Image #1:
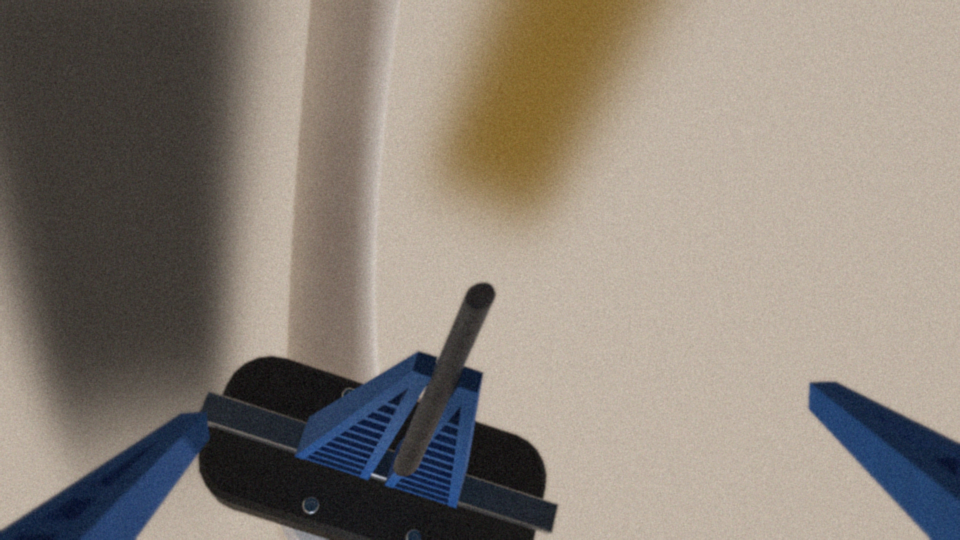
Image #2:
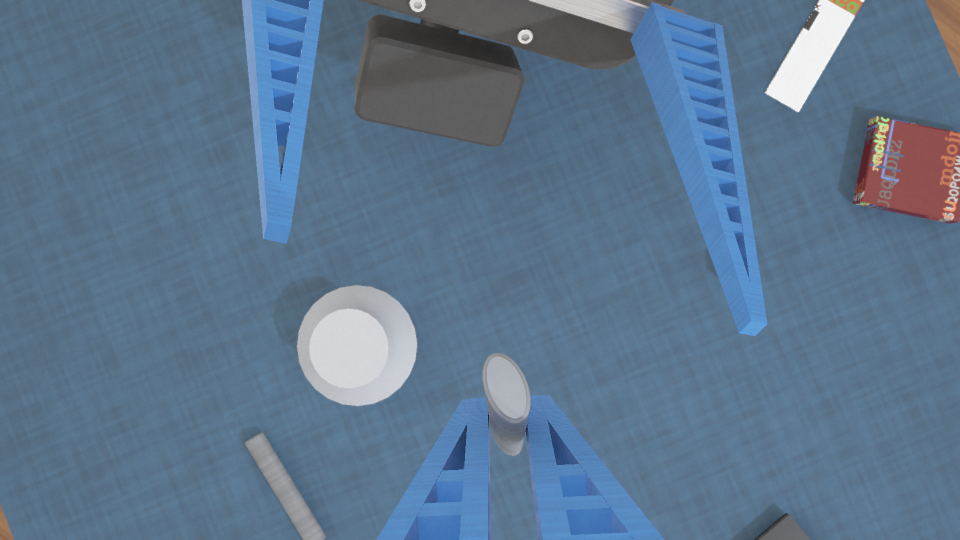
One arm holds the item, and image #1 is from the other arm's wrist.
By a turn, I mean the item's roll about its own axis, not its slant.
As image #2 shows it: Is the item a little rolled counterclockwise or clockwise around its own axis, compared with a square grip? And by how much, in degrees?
18° counterclockwise

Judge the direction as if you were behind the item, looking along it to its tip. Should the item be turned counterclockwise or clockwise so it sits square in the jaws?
Clockwise

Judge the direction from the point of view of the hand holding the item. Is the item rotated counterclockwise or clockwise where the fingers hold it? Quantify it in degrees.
18° counterclockwise
